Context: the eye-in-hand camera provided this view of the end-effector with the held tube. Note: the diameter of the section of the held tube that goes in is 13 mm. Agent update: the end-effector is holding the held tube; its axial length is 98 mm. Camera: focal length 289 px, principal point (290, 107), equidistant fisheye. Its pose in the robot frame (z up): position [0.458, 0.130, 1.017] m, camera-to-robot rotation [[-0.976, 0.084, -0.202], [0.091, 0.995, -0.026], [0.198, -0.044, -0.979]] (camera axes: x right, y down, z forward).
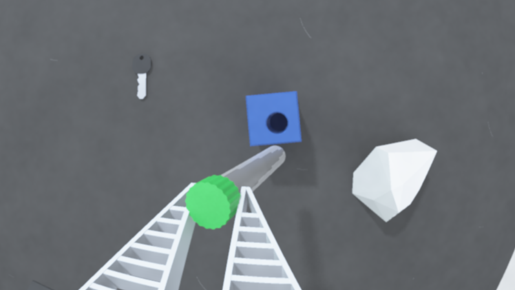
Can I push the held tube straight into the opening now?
Not yet. Tilt the held tube's back end 11° right and 2° up in the image, pivoting on its tip. Move the held tube 19.9 mm up in the image. Then guide it straight in.
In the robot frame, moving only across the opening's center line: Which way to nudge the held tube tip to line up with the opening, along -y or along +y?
-y
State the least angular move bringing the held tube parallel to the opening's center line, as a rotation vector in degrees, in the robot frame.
[1, -11, 0]
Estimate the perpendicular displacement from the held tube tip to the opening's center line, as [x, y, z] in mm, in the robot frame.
[-1.9, -19.8, 0.4]
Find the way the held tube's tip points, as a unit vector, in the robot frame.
[-0.37, -0.02, -0.93]
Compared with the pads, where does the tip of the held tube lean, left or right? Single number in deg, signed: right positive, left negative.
10
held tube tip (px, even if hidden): (275, 155)
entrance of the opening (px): (277, 123)
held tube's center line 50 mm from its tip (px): (251, 173)
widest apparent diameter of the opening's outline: 22 px
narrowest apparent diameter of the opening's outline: 21 px
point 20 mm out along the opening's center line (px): (276, 124)
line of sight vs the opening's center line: 3°
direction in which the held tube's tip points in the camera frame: [0.17, -0.01, 0.98]
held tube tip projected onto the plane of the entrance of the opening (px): (276, 151)
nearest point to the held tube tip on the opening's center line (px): (275, 124)
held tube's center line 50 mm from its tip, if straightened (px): (271, 170)
